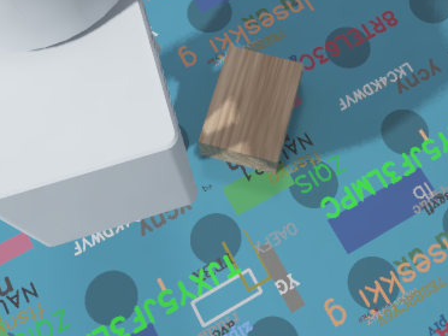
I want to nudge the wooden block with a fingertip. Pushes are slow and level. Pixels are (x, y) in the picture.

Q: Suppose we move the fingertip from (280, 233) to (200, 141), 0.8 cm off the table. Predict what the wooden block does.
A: It slides, and turns clockwise by about 25° (seen from above).
